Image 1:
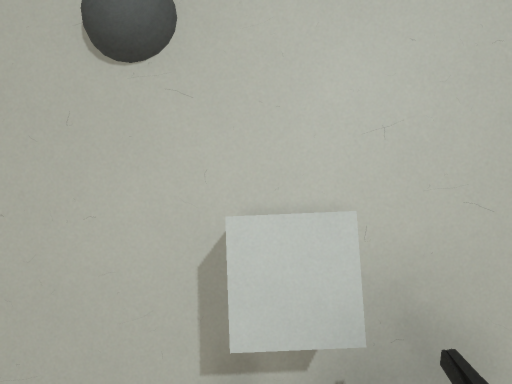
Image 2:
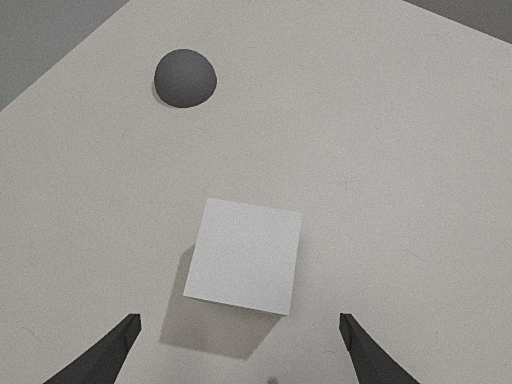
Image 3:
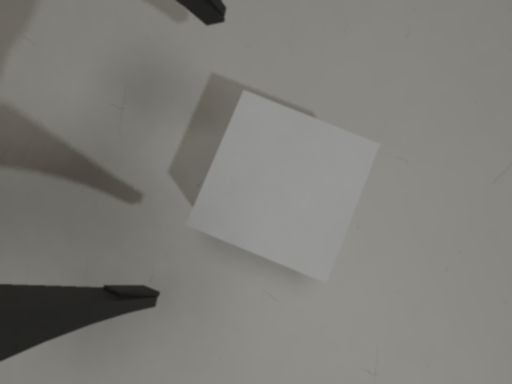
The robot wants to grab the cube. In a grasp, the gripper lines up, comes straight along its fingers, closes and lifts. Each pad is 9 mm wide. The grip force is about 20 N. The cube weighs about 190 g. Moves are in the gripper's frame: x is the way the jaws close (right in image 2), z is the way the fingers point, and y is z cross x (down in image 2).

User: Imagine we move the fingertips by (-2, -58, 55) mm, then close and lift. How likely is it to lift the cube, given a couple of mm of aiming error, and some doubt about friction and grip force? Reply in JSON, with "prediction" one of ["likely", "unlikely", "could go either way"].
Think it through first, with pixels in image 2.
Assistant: Open fingertips: (162, 183) and (319, 182)
Their height above the table: 66 mm
Way in: clear.
Between the pads: nothing. They close 7 mm to the side of it.
Answer: {"prediction": "unlikely"}
